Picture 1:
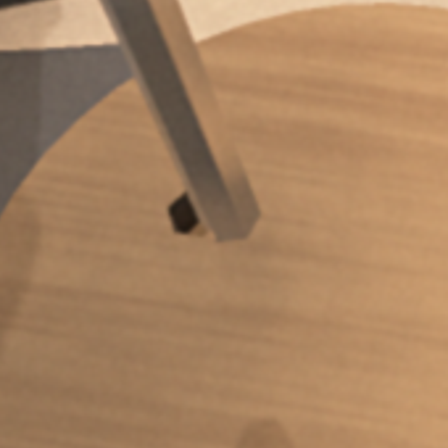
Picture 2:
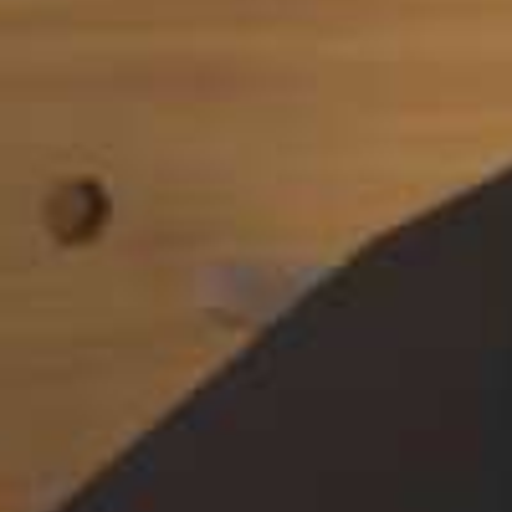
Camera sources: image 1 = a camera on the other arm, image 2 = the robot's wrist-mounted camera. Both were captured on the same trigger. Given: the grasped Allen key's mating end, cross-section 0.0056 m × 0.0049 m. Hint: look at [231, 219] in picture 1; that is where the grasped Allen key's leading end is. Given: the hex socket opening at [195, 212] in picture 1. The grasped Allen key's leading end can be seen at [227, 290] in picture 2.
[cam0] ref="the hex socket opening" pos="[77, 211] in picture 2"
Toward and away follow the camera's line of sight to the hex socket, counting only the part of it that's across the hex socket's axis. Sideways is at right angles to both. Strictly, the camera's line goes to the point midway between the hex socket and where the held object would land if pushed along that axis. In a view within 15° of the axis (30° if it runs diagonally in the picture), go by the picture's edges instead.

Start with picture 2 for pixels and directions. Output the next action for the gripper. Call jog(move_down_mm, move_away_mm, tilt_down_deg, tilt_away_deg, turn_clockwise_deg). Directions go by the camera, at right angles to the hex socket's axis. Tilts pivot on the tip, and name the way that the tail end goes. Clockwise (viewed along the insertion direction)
jog(-2.3, -9.5, 3, 0, 19)
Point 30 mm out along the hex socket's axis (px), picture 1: [104, 49]
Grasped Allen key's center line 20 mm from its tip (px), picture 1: [180, 98]
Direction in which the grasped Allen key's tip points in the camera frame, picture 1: [0.01, 0.42, 0.91]
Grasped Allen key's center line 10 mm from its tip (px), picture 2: [273, 297]
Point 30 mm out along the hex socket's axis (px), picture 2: [198, 247]
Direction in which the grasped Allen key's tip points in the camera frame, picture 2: [-0.46, 0.01, 0.89]
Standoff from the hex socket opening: 12 mm
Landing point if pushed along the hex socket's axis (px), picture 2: [178, 274]
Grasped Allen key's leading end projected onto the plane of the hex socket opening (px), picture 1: [259, 273]
